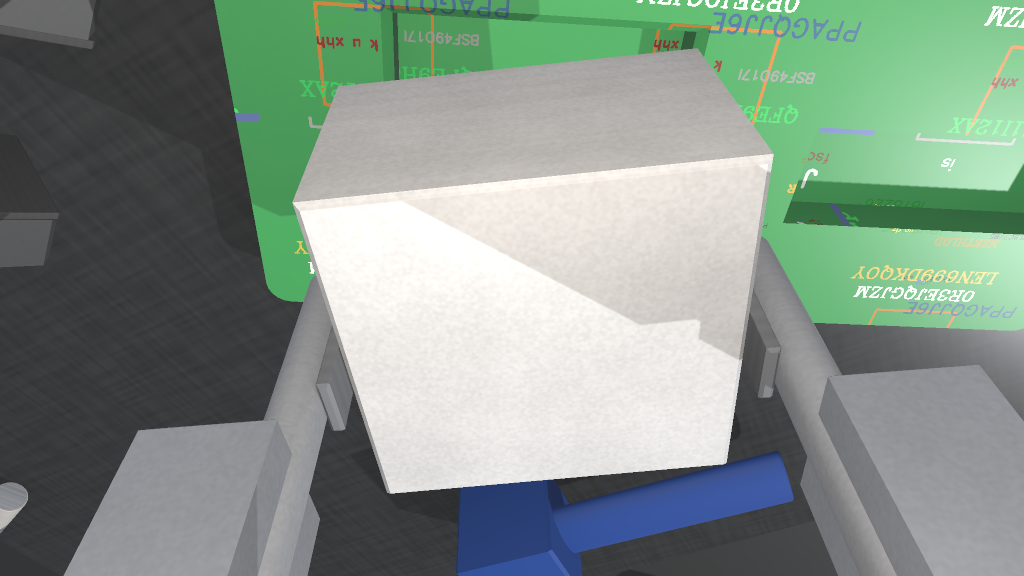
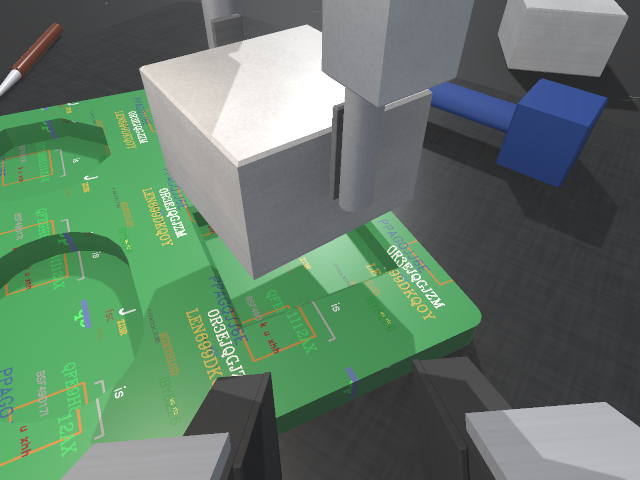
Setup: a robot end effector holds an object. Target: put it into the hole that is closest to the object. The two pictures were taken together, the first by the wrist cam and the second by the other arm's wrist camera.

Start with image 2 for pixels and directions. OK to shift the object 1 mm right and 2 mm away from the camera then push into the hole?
Not yet. Roll the object 9.2° clockwise, as seen from its tail end. Then make that move, and push it straight in.
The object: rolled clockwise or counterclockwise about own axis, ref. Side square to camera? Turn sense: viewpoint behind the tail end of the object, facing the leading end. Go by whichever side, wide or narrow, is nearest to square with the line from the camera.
Counterclockwise
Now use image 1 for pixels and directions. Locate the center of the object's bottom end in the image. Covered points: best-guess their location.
[529, 217]
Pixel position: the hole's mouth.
[533, 163]
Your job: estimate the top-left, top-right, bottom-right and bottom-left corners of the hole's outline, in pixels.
[391, 16], [699, 35], [642, 277], [399, 266]
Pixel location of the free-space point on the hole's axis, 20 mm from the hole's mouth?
[537, 213]
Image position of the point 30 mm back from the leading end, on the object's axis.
[541, 320]
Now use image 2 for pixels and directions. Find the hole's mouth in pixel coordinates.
[290, 235]
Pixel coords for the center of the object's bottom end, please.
[286, 188]
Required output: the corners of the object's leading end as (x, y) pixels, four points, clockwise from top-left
[172, 176], [308, 126], [408, 201], [255, 278]
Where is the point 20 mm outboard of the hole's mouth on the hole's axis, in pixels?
[289, 194]
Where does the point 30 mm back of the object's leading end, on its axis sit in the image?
[282, 106]
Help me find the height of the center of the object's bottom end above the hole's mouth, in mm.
24 mm
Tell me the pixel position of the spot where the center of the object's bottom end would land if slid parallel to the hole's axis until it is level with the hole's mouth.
[288, 239]
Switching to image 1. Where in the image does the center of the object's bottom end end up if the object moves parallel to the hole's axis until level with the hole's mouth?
[525, 155]
